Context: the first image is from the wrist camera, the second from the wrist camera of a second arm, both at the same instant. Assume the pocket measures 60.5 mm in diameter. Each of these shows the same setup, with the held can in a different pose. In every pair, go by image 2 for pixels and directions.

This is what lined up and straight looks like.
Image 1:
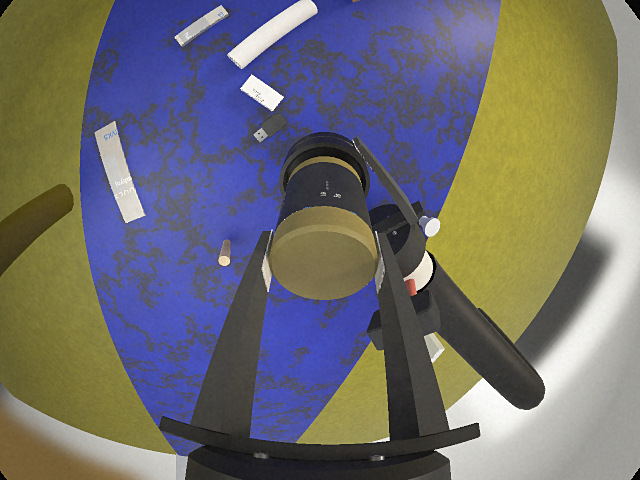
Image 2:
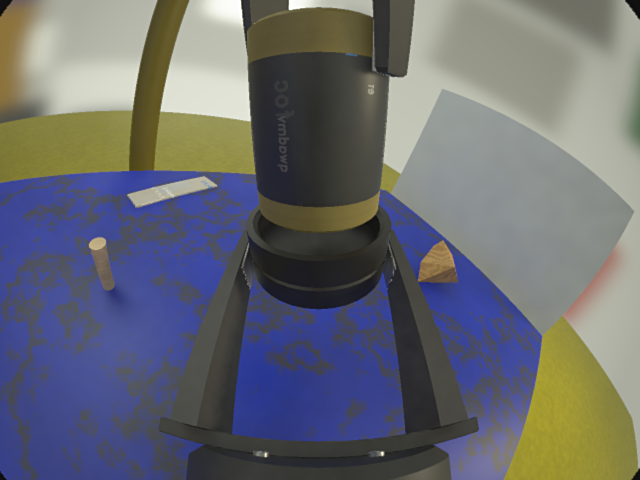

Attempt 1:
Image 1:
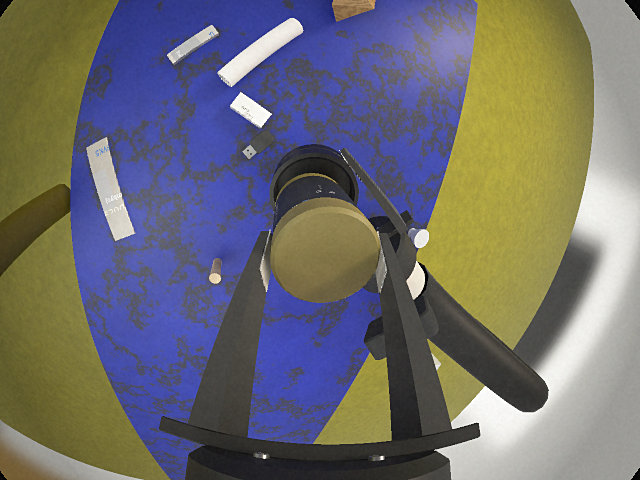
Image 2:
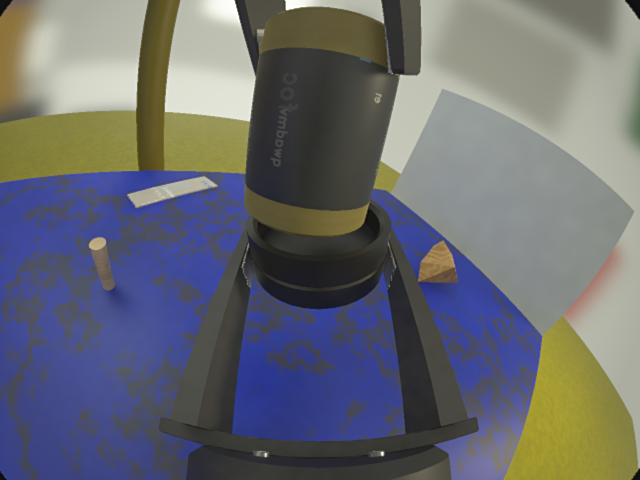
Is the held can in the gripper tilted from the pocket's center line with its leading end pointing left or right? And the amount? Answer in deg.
left, 10 degrees

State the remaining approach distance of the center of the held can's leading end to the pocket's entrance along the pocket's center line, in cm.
0.57 cm

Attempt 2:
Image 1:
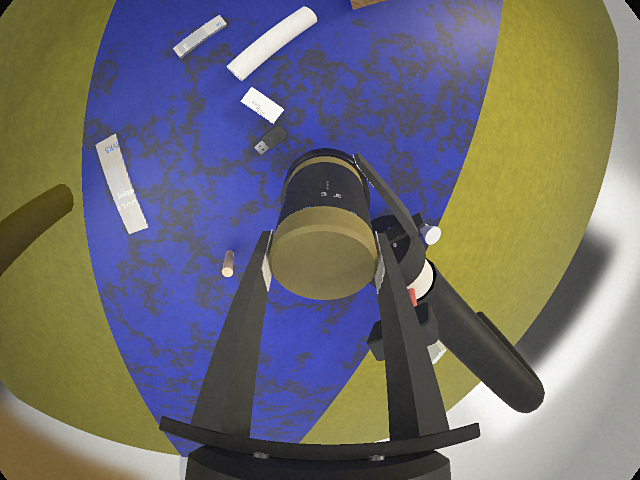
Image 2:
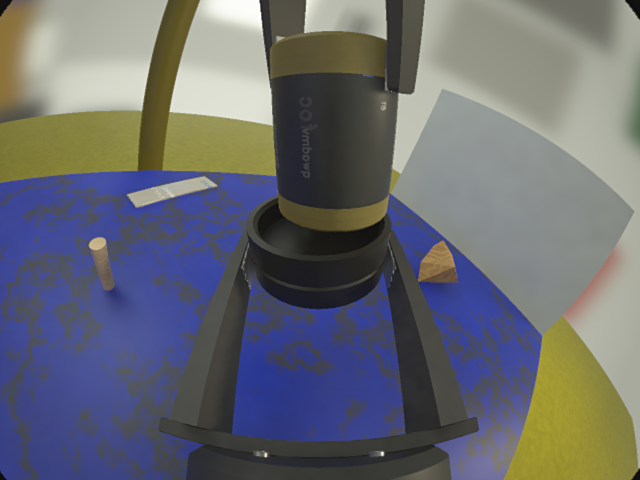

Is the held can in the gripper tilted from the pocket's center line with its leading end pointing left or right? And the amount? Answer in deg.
0 degrees

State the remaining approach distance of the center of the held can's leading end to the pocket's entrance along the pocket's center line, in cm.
0.03 cm

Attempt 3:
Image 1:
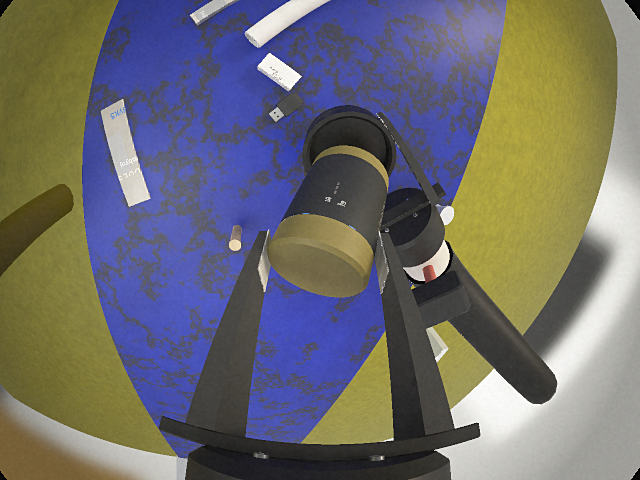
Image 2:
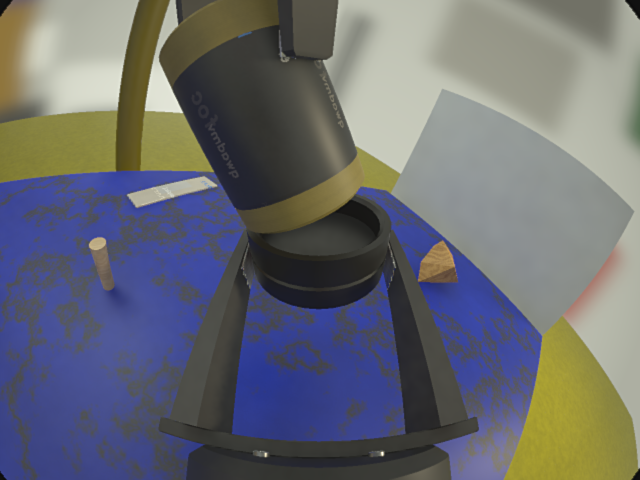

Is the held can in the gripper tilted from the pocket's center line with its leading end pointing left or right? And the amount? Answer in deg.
right, 21 degrees

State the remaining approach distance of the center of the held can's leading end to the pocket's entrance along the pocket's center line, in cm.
1.32 cm
